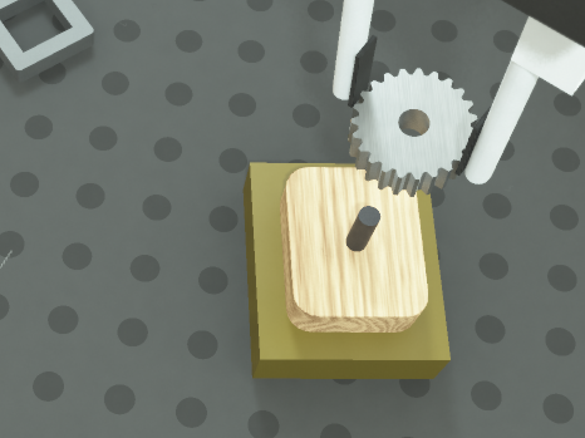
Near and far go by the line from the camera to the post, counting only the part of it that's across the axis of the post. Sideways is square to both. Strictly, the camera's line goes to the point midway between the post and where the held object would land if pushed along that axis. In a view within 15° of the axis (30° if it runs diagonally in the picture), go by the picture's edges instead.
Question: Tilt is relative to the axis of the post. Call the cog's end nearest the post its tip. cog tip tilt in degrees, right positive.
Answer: 5
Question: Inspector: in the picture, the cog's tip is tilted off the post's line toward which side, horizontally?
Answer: Right
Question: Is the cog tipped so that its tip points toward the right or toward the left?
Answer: Its tip points toward the right.
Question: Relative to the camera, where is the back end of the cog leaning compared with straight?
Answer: Toward the camera
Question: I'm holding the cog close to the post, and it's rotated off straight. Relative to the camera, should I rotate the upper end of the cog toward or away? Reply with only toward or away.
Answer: away
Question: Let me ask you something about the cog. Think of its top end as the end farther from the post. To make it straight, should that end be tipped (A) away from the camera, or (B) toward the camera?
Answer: A
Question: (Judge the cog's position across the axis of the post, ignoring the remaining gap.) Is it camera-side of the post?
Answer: Yes.
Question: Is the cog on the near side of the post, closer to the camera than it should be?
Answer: Yes
